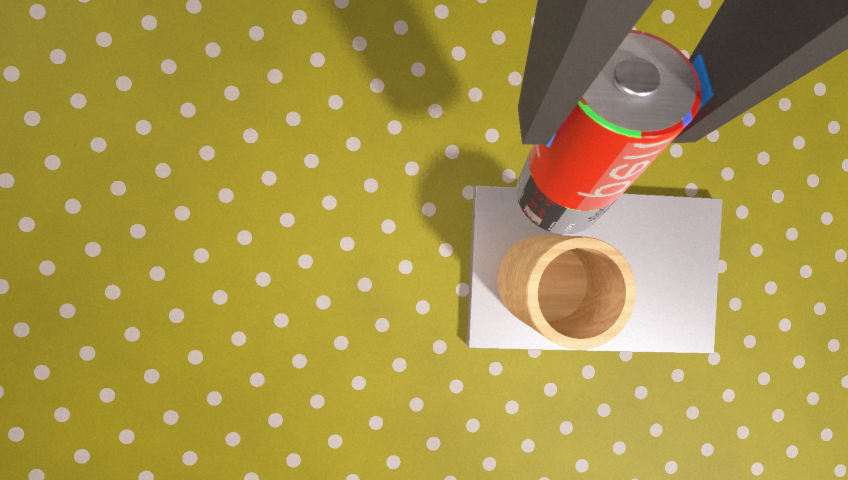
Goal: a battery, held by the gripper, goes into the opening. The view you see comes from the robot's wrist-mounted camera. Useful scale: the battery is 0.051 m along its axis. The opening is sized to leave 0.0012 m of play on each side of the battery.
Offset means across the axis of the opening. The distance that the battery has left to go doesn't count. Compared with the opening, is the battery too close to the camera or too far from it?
Too close
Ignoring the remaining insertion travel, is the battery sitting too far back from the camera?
No.
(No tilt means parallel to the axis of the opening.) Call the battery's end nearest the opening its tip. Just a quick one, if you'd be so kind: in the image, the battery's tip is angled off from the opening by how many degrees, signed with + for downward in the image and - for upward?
+22°
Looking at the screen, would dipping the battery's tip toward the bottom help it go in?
No
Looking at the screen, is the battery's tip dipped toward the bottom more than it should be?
Yes
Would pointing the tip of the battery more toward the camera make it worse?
No
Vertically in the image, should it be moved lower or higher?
Lower
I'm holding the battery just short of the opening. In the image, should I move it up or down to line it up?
down
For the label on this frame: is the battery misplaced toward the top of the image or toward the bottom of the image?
Top
